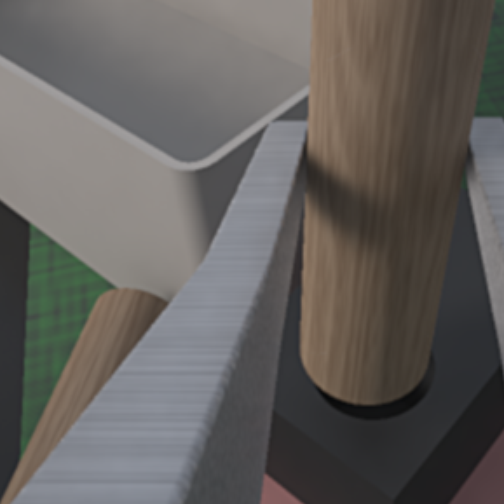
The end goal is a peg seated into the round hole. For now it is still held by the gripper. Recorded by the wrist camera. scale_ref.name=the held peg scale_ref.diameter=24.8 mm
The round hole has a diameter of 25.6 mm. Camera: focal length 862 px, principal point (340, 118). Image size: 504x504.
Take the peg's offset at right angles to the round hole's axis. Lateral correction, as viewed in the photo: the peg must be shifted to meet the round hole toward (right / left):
Right
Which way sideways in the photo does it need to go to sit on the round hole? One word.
right
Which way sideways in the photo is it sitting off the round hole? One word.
left
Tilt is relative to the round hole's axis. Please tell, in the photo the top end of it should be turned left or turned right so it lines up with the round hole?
left
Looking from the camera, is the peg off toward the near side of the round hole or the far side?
Near side
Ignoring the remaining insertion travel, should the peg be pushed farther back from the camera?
Yes.
